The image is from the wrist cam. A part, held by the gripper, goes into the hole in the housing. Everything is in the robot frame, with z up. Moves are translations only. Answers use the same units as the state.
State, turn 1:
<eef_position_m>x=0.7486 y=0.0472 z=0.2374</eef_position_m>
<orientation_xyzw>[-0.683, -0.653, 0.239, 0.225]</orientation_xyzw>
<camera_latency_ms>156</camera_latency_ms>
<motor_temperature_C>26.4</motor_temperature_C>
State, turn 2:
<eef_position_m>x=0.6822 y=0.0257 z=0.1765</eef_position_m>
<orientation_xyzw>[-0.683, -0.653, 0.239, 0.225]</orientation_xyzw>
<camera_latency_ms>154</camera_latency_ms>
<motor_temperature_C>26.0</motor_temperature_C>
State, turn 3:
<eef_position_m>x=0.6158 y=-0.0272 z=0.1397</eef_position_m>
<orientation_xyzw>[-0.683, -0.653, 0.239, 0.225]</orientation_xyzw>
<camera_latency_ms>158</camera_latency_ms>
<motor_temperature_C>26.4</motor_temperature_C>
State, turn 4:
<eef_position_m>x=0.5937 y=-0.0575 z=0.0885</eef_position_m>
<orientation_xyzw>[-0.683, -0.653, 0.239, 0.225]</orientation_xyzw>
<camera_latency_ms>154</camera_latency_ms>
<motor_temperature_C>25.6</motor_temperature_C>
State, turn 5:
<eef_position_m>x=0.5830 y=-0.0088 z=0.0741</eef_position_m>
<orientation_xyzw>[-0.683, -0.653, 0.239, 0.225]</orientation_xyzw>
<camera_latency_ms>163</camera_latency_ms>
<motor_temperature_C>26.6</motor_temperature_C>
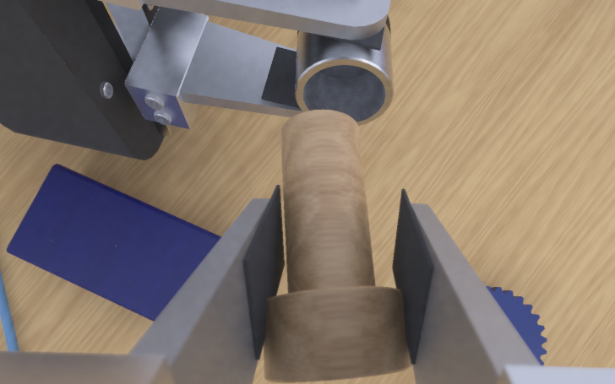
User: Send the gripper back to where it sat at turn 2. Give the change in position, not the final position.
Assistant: x=0.0992 y=0.0345 z=0.1024
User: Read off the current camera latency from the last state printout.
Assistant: 163 ms
